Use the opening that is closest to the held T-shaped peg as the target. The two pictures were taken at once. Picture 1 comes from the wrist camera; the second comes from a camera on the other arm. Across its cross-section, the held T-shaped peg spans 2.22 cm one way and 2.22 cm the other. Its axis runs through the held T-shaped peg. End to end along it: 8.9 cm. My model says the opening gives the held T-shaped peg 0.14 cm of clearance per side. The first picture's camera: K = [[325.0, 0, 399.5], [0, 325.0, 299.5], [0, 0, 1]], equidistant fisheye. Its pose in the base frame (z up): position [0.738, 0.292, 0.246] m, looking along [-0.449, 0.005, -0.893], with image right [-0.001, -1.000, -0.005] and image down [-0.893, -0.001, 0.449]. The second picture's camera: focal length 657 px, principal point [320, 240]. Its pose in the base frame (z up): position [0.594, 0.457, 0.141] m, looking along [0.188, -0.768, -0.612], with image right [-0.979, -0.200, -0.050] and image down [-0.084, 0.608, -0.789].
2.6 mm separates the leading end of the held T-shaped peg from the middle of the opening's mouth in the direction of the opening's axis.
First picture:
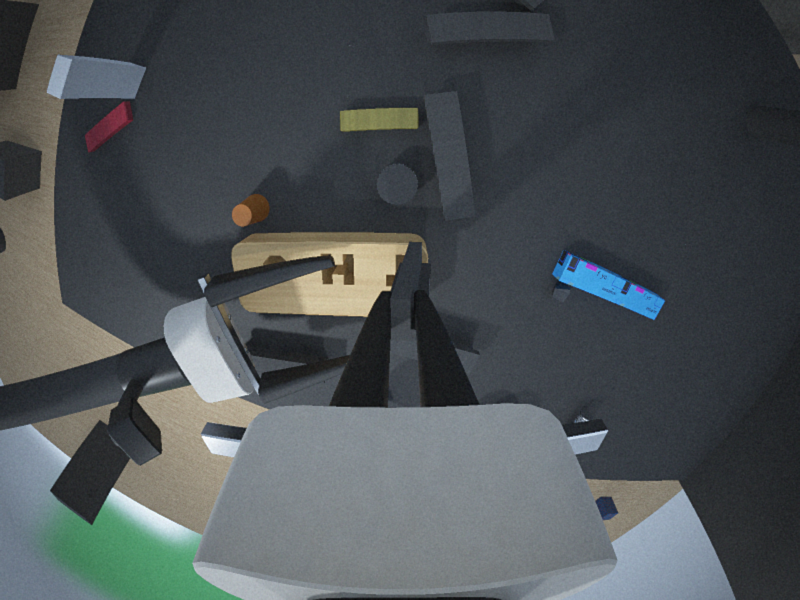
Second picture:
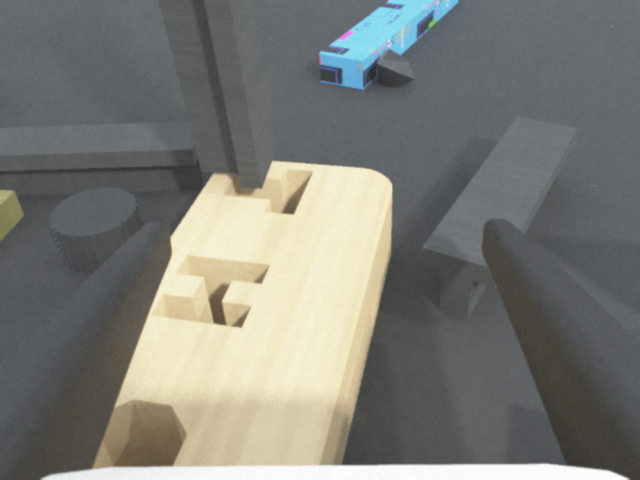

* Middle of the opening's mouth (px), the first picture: [403, 271]
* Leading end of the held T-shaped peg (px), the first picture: [415, 256]
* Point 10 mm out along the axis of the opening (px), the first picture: [403, 276]
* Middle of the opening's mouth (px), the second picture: [266, 188]
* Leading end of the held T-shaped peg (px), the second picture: [237, 165]
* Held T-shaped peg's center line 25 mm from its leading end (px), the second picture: [224, 99]
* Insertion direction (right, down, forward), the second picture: [0.05, 0.79, 0.61]
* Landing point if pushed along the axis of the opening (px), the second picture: [238, 171]
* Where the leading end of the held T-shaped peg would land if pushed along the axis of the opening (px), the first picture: [415, 255]
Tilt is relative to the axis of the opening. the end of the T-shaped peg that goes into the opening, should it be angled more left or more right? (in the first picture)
left
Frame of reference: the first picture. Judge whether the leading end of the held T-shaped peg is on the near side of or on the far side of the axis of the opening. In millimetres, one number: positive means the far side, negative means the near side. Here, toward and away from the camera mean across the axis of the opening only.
-11.2
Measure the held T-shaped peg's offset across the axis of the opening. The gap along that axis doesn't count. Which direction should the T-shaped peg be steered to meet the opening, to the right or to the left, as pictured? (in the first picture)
It should be steered to the left.
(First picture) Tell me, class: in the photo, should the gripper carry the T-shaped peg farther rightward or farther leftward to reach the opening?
It should carry it farther leftward.
